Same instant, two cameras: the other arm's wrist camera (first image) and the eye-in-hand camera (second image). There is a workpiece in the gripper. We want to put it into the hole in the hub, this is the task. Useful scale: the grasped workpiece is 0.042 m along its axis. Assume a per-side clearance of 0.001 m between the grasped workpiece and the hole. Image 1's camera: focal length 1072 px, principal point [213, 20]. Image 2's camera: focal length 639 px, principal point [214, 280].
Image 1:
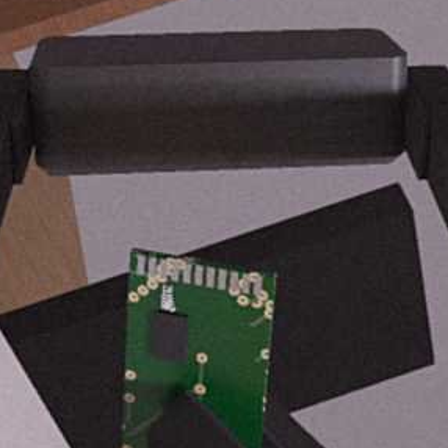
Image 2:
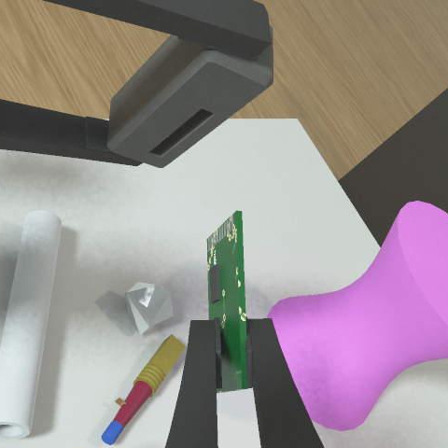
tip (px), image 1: [202, 261]
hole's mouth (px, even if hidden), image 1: [180, 147]
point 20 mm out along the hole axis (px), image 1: [182, 271]
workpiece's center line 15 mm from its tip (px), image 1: [197, 339]
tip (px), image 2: [223, 225]
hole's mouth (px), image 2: [179, 134]
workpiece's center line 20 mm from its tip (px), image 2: [225, 302]
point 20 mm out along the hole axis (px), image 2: [176, 204]
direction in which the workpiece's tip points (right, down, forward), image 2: [-0.03, -0.98, 0.21]
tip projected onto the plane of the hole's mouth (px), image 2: [225, 143]
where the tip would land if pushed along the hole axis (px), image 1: [200, 122]
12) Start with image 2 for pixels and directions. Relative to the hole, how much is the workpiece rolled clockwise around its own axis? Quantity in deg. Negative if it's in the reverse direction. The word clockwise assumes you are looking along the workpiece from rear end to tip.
-17
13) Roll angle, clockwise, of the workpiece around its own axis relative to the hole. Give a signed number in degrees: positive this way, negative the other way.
-17
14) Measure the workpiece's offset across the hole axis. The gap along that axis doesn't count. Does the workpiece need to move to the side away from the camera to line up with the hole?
No
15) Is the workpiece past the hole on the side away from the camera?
Yes
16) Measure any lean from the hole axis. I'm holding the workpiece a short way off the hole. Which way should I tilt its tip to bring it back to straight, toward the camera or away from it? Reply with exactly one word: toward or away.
away
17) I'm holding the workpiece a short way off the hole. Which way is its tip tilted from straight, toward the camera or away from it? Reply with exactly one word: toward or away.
toward
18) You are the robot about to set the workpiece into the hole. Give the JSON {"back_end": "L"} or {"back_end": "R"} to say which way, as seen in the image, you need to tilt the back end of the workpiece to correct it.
{"back_end": "L"}
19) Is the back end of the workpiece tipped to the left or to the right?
right
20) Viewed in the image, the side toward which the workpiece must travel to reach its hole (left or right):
Left
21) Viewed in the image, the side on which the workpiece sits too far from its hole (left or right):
Right
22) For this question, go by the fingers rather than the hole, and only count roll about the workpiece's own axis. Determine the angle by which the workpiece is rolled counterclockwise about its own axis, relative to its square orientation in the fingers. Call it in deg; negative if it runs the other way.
-17
